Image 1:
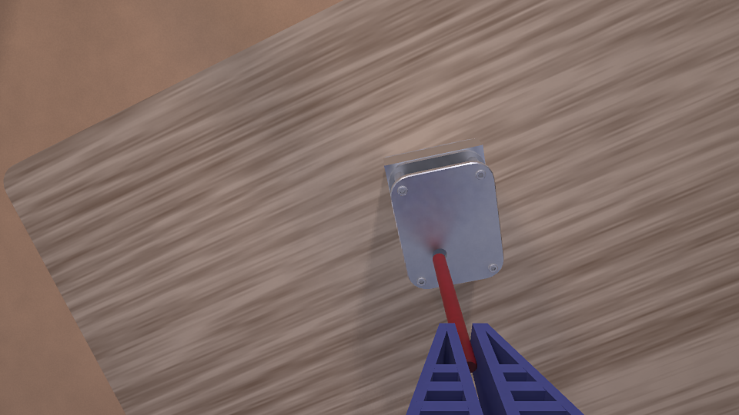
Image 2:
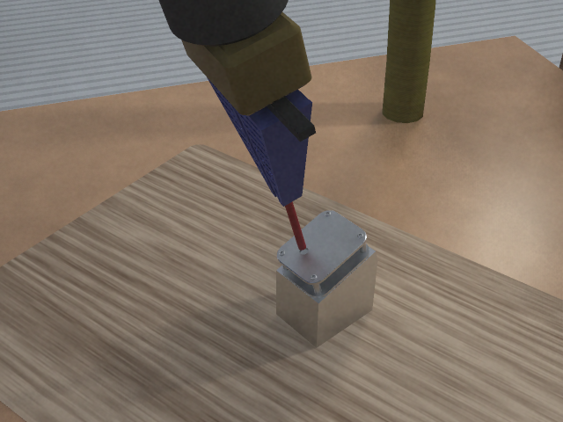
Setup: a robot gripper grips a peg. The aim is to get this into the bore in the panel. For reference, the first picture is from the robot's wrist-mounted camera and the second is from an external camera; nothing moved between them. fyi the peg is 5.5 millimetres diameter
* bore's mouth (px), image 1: (439, 254)
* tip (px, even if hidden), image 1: (438, 258)
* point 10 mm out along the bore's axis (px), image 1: (443, 266)
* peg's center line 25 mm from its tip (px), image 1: (447, 291)
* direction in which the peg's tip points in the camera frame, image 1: [0.00, -0.41, 0.91]
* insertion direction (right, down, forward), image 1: [0.00, -0.41, 0.91]
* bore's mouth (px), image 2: (303, 250)
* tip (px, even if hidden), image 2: (302, 247)
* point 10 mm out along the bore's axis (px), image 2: (301, 241)
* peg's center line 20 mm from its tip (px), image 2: (296, 228)
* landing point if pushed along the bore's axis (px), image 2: (303, 250)
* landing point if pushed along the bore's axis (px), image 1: (437, 255)
